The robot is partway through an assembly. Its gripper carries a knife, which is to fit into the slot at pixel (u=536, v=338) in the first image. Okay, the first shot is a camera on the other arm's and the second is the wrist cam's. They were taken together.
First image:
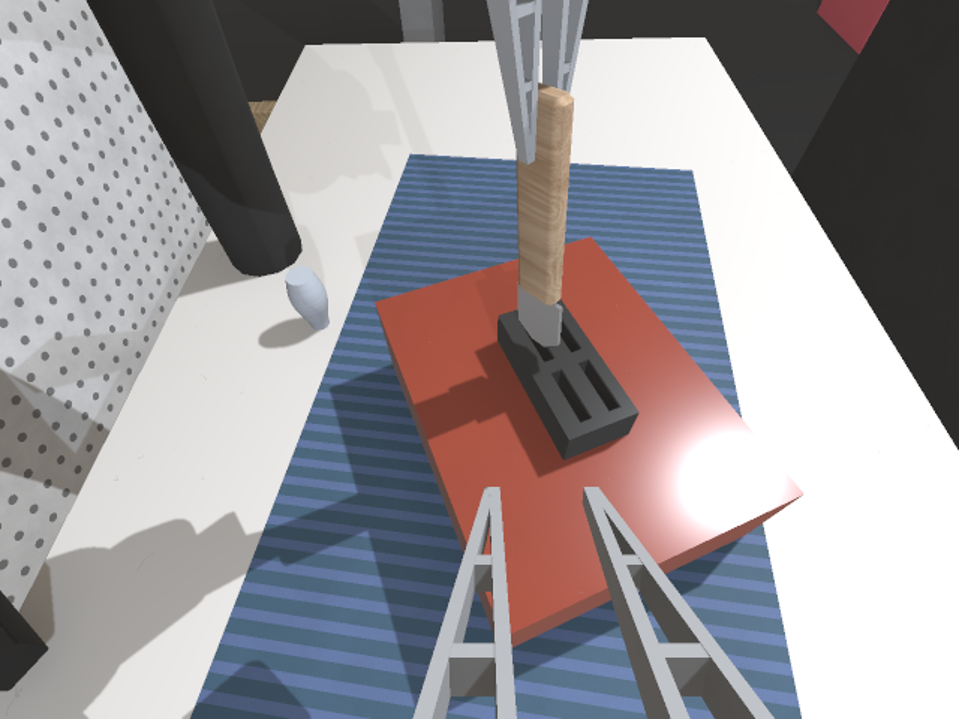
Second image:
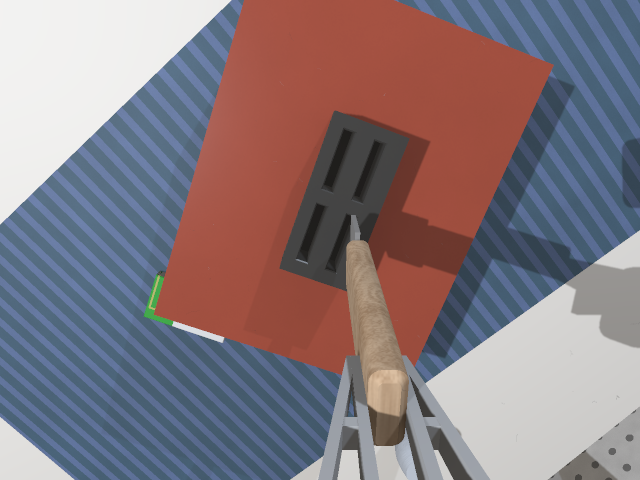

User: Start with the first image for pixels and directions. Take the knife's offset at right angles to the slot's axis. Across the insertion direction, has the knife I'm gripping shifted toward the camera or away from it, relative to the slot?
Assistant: It has shifted toward the camera.
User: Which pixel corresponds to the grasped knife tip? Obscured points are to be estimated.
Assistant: (538, 341)
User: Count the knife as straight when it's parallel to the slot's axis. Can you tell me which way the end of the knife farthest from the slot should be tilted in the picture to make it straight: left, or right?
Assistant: Right
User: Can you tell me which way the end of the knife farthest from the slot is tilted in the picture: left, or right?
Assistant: Left
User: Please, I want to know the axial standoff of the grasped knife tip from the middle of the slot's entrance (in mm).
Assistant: 6.1
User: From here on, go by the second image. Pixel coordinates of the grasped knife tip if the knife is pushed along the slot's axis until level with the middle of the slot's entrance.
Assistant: (350, 233)
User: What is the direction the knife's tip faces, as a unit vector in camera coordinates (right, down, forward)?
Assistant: [0.00, -0.33, 0.94]
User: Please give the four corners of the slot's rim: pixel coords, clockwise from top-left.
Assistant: (346, 214), (357, 218), (336, 272), (325, 269)
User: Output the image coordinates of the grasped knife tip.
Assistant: (351, 236)
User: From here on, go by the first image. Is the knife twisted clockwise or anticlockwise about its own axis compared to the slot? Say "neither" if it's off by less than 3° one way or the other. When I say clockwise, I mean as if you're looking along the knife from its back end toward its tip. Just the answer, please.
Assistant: Anticlockwise
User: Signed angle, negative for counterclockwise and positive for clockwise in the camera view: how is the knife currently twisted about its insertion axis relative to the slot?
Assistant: -20°
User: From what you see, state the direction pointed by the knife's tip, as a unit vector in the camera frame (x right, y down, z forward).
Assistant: [0.08, 0.64, 0.77]
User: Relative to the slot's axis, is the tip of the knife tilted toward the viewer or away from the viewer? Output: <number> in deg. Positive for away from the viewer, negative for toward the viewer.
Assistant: -3
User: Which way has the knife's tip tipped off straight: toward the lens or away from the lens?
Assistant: Toward the lens, by 3°.
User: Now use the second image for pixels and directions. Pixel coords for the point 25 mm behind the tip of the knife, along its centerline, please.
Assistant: (355, 255)
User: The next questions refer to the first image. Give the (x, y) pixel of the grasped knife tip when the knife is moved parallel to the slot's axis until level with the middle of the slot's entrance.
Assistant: (537, 348)
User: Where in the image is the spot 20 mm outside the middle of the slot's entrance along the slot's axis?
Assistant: (539, 313)
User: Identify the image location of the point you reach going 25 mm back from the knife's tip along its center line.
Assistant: (539, 306)
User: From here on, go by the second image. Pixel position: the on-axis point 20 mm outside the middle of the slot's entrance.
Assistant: (343, 255)
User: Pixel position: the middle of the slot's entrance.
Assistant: (341, 244)
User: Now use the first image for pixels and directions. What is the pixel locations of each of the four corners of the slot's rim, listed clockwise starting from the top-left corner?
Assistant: (519, 320), (528, 317), (553, 358), (544, 361)
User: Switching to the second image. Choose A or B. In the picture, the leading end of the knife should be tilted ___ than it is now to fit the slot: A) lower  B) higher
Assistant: A
